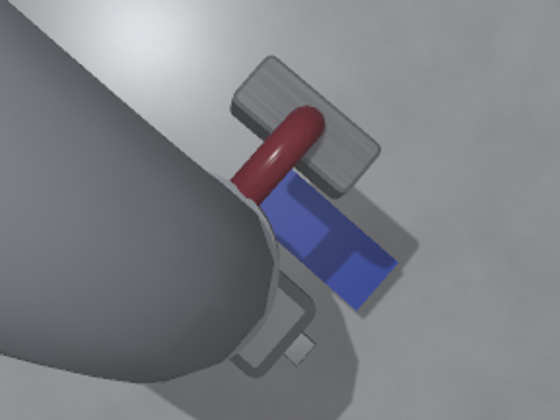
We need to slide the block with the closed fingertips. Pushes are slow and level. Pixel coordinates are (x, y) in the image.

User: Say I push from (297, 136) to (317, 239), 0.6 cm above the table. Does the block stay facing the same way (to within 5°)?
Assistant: No
